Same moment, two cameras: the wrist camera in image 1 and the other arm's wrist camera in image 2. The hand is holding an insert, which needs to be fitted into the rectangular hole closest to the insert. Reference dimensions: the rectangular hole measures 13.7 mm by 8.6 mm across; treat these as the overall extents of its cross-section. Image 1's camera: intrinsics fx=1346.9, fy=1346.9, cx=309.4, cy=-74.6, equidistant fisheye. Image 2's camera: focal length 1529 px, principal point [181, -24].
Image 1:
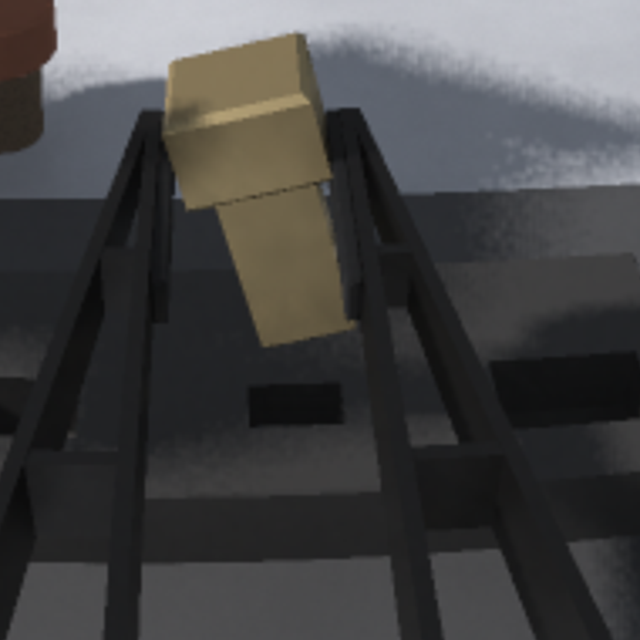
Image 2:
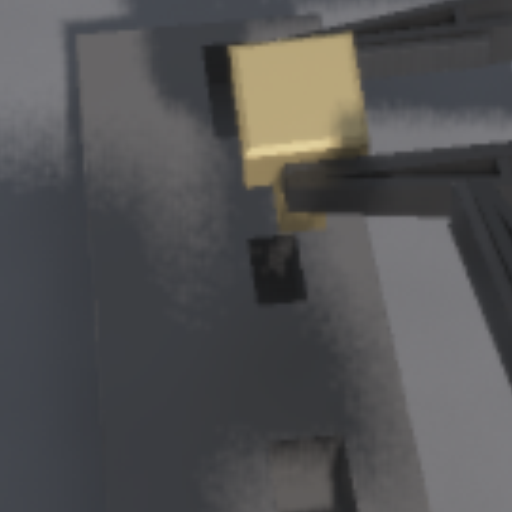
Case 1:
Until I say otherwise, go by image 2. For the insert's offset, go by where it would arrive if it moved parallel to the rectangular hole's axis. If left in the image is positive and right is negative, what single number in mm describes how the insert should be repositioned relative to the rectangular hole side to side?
+2.9 mm
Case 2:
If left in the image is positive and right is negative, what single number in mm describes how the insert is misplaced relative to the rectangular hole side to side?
-2.9 mm
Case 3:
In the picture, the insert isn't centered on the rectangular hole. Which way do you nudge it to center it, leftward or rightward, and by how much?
Leftward, 2.9 mm
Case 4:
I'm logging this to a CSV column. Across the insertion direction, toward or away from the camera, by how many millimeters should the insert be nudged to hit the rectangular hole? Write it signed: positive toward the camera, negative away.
1.8
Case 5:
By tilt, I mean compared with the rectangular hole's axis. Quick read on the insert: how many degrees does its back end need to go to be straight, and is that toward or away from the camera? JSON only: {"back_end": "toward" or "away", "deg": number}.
{"back_end": "away", "deg": 14}
